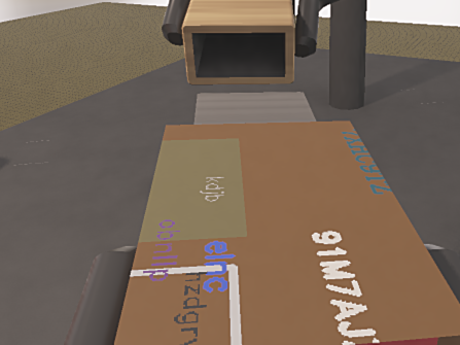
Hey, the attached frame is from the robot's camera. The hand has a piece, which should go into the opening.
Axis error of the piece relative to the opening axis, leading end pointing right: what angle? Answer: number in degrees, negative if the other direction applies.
-4

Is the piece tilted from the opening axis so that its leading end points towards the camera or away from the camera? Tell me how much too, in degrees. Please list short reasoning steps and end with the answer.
If it were straight, the piece would be seen about 34° from end-on
It's seen about 23° from end-on
Its back end leans 34 - 23 = 11° towards the camera, so its leading end points away from the camera
Answer: Away, 11°

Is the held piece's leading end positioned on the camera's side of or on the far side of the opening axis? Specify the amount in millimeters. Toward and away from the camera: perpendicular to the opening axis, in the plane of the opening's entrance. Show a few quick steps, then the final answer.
Leading end at (250, 115), opening at (239, 55)
Gap along the axis ≈ 34.4 mm
Pushed straight in, it lands at (253, 48)
Its miss has a component of 8.0 px towards the camera
Scale that way ≈ 3.09 px/mm
Offset = 8.0 / 3.09 = 2.6 mm
Answer: Camera's side, 2.6 mm

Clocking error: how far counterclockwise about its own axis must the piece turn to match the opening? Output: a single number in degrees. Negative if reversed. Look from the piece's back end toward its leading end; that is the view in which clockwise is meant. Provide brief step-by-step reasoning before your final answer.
Across its leading end, its midline runs from (201, 116) to (299, 114)
Matched to the opening, that would run from (201, 118) to (299, 112)
So it's rolled about 2° clockwise
Answer: 2
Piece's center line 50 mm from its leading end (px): (271, 250)
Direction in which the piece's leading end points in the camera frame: [-0.14, -0.35, 0.93]
